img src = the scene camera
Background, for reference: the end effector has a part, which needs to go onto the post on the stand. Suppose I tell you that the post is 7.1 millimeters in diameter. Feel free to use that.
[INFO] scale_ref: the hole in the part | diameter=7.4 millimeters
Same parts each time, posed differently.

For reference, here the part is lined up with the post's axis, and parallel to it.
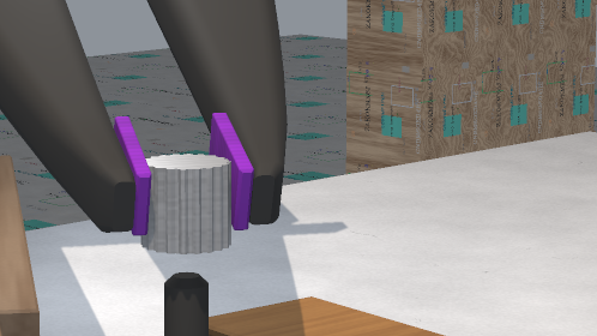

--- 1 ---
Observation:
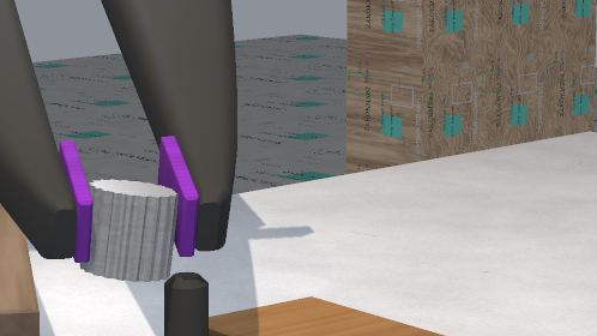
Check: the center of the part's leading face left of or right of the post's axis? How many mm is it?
10 mm left
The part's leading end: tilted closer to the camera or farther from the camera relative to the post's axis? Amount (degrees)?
2° closer
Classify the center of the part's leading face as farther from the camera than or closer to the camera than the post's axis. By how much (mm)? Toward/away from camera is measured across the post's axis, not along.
2 mm closer
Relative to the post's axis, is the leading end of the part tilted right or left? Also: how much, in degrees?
7° left
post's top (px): [186, 275]

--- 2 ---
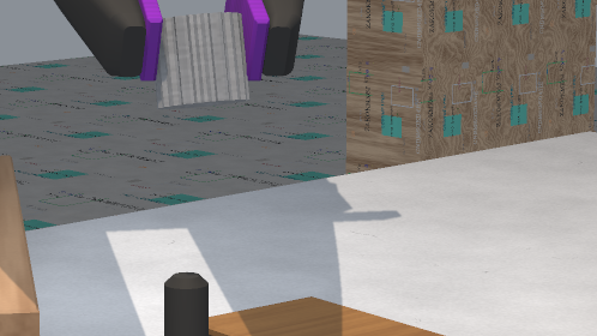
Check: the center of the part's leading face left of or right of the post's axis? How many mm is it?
3 mm right
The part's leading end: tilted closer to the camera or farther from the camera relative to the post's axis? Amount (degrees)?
11° closer
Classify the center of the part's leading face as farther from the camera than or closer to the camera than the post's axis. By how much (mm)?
7 mm closer
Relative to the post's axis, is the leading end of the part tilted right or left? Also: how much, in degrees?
5° right
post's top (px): [186, 275]

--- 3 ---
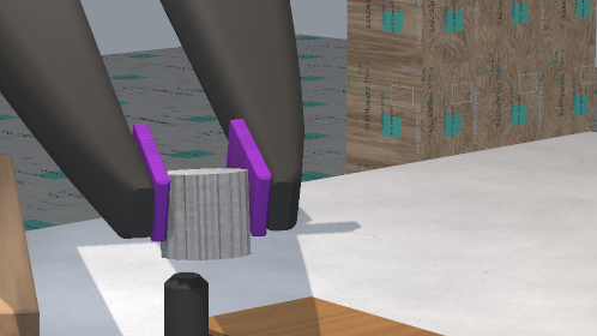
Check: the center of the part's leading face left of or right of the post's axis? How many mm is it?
3 mm right
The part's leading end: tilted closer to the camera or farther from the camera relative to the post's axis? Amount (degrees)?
6° closer
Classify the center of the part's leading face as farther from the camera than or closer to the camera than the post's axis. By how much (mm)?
1 mm farther
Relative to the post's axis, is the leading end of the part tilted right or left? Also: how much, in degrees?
2° right
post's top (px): [186, 275]

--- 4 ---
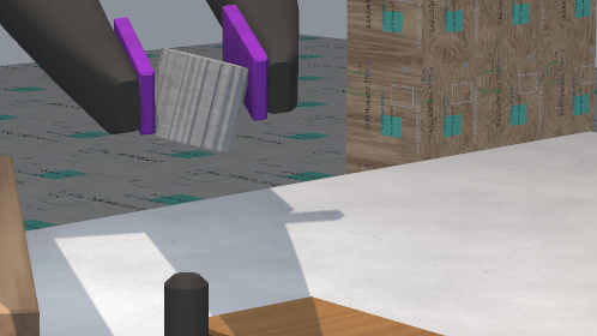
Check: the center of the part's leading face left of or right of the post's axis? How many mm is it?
0 mm
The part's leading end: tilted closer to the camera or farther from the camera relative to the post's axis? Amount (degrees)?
6° closer
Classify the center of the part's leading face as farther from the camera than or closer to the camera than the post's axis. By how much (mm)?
1 mm closer
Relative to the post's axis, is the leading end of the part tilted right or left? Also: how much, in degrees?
14° left
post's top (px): [186, 275]

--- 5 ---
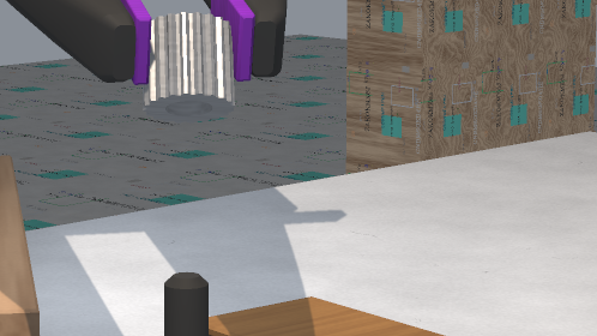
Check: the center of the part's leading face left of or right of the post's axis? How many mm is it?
1 mm right
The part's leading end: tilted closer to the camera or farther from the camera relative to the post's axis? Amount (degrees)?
27° closer
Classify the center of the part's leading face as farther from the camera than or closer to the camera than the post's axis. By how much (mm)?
3 mm closer
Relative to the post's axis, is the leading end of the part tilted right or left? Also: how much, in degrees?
1° right
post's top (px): [186, 275]

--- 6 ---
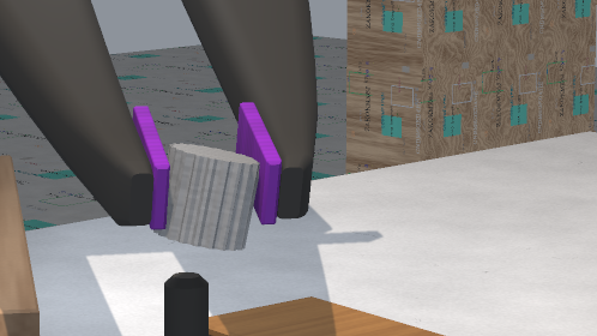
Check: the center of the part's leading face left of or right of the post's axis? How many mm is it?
2 mm right
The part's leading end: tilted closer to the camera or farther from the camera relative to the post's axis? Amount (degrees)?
3° closer
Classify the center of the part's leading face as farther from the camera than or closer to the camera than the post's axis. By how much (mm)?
12 mm closer
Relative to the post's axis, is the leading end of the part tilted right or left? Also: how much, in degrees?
11° left
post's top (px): [186, 275]

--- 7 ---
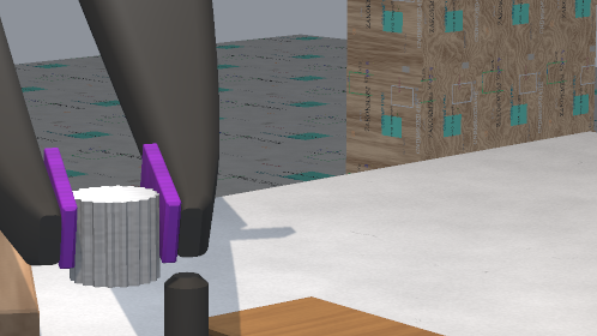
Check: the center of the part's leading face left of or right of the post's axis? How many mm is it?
11 mm left
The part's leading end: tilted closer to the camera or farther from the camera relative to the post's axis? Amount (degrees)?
0°
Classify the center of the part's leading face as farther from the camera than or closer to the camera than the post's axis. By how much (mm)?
2 mm closer
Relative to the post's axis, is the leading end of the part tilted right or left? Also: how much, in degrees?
0°
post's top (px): [186, 275]
